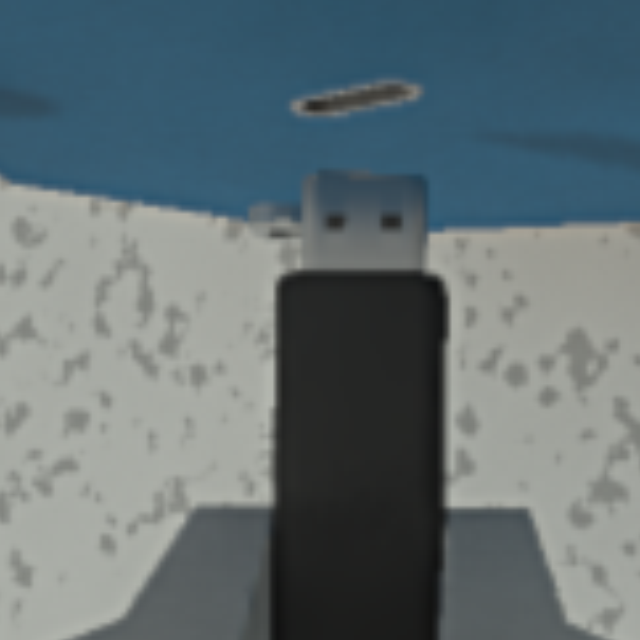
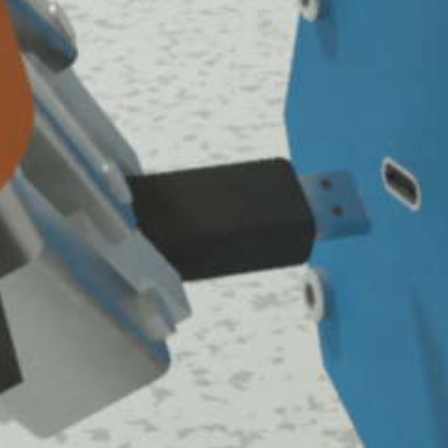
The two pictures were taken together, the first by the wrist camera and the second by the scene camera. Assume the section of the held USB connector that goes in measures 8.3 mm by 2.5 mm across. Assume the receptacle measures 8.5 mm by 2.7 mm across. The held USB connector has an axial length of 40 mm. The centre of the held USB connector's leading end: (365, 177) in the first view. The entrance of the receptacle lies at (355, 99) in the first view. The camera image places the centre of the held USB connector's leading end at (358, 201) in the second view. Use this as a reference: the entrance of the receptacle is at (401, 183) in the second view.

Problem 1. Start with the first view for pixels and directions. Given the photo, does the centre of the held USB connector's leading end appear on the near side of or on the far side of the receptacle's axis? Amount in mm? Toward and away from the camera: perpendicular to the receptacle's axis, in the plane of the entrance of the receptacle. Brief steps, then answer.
The first view: tip at (365, 177), receptacle at (355, 99)
The second view: tip at (358, 201), receptacle at (401, 183)
Let g be the gap along the axis, d the offset away from the first view's camera, and s the offset to the right in the first view
s ≈ 0.6 mm
In the first view it looks 5.1 mm out along the axis: 0.95 g + 0.31 d = 5.1
In the second view it looks 1.2 mm across the axis (down is positive): 0.55 d + 0.84 s = 1.2
Solving: g = 5.0 mm, d = 1.3 mm
So: 1.3 mm to the far side
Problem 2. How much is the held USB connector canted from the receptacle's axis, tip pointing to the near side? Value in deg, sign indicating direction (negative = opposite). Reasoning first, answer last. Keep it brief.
If it were straight, the held USB connector would be seen about 74° from end-on
It's seen about 75° from end-on
Its tail end leans 75 - 74 = 1° to the far side, so its tip points to the near side
So: 1
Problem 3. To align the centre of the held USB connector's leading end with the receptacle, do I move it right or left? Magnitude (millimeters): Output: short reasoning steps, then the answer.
Tip at (365, 177), receptacle at (355, 99)
Gap along the axis ≈ 4.9 mm
Pushed straight in, it lands at (365, 105)
Its miss has a component of 9.6 px right
Scale that way ≈ 15.12 px/mm
Offset = 9.6 / 15.12 = 0.6 mm
So: 0.6 mm left
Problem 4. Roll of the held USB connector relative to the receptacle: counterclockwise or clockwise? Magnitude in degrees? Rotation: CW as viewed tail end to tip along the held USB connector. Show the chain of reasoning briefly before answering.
Across its tip, its midline runs from (303, 177) to (426, 177)
Matched to the receptacle, that would run from (315, 185) to (416, 168)
So it's rolled about 30° clockwise
So: 30° clockwise
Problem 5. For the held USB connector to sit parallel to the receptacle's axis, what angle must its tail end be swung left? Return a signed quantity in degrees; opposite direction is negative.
-1
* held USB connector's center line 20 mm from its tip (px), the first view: (361, 477)
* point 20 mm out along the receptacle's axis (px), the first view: (355, 399)
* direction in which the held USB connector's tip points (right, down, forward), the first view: [0.00, -0.99, 0.12]
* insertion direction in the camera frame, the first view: [-0.01, -0.99, 0.12]
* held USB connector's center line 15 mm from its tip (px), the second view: (225, 219)
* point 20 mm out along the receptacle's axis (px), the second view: (226, 209)
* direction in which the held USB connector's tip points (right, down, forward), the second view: [0.95, -0.07, 0.29]
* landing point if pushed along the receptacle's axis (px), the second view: (400, 195)
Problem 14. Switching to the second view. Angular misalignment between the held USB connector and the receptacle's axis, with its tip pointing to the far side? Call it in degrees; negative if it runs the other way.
-1
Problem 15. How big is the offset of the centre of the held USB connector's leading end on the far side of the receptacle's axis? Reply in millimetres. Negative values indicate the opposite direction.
0.7
